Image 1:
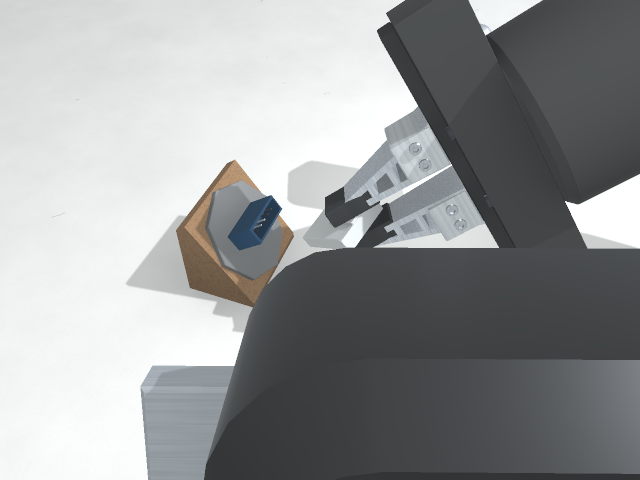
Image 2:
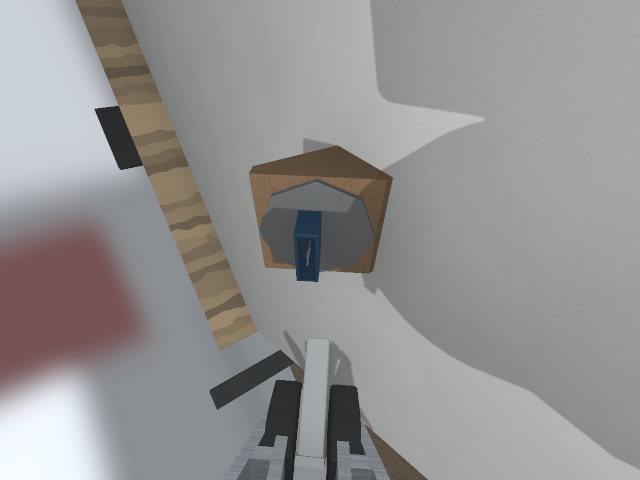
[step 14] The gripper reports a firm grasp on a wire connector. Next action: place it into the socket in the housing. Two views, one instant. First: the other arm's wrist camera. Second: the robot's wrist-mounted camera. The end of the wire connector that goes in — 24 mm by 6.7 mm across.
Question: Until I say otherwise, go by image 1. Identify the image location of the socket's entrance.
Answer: (266, 218)

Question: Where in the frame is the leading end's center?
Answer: (320, 223)

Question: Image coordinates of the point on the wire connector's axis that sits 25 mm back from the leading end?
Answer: (355, 224)

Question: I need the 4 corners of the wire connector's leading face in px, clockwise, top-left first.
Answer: (331, 199), (339, 209), (310, 247), (301, 237)

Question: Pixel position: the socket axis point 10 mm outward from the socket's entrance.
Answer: (281, 213)

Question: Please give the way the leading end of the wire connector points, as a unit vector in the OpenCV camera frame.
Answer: [-0.57, -0.04, 0.82]

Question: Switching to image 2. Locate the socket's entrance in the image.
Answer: (306, 260)

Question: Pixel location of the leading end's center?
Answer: (321, 343)

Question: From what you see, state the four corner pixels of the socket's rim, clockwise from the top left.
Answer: (296, 237), (315, 238), (315, 280), (299, 279)

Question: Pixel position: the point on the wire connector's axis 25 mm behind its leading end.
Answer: (314, 434)

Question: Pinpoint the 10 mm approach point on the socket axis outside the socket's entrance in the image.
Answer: (304, 279)

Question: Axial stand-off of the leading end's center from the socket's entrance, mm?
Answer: 32.2 mm

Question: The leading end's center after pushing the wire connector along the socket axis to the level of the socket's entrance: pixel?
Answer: (325, 271)

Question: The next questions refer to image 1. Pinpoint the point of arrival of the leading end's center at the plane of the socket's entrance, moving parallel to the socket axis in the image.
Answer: (271, 238)

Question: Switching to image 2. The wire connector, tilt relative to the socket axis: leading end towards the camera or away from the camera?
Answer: towards

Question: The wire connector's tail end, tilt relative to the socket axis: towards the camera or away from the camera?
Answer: away

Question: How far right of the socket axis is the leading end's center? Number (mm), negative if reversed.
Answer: 8.3

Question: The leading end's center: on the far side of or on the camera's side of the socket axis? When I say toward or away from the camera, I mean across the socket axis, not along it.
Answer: far side

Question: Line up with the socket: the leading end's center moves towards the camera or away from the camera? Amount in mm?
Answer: towards, 5.4 mm

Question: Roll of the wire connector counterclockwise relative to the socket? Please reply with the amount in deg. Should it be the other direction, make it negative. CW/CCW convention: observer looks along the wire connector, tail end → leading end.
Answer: 3.2

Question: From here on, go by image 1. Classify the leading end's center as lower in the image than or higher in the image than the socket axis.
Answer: lower

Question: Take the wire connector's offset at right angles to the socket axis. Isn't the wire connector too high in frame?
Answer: No
